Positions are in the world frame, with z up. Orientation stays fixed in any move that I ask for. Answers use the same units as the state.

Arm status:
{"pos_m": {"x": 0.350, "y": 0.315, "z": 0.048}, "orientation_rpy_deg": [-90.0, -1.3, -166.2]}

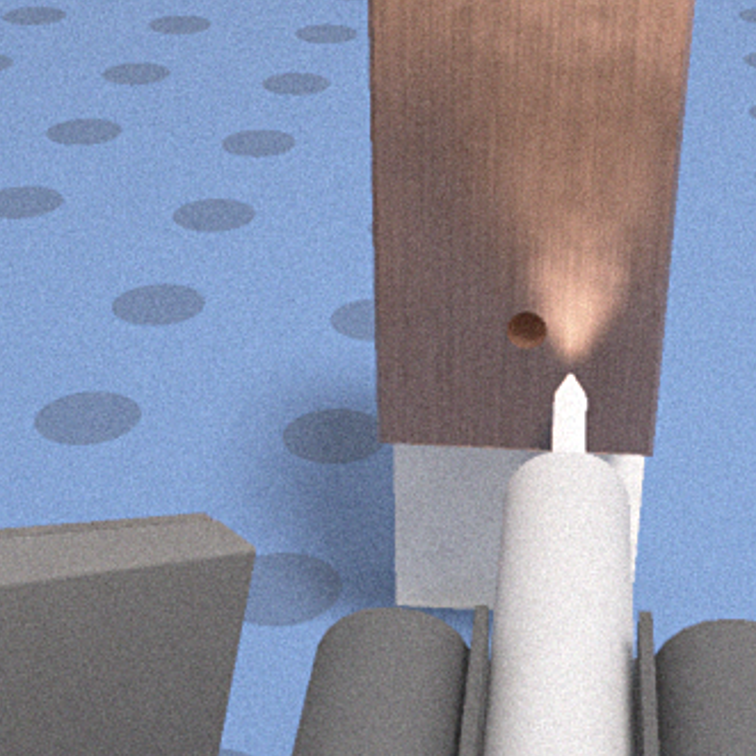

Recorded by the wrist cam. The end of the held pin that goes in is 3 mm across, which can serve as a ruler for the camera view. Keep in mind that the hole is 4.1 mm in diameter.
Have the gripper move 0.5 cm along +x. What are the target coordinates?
{"x": 0.355, "y": 0.315, "z": 0.048}
